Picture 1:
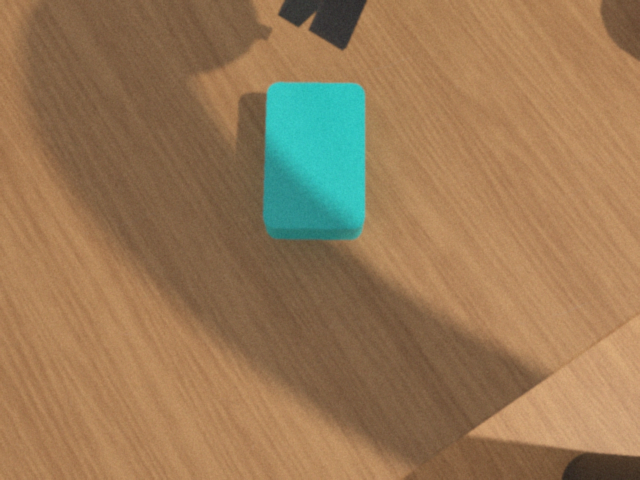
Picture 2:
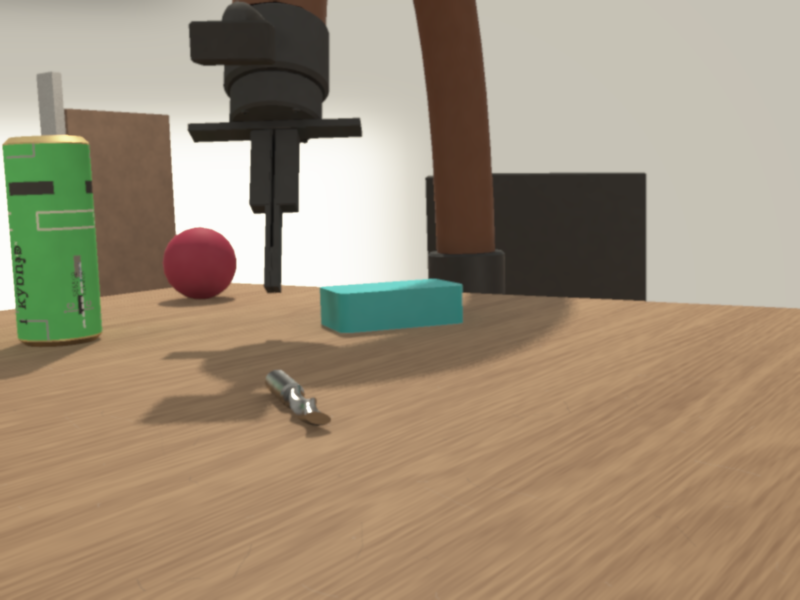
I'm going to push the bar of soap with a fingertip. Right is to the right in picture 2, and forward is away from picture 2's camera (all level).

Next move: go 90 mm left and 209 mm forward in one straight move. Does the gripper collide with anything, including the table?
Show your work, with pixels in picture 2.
Path of the gripper's tip: (272, 290) to (203, 267)
Height above the table: 31 mm to 31 mm
After 215 mm, a finger hits the ball at (203, 253).
Answer: Yes
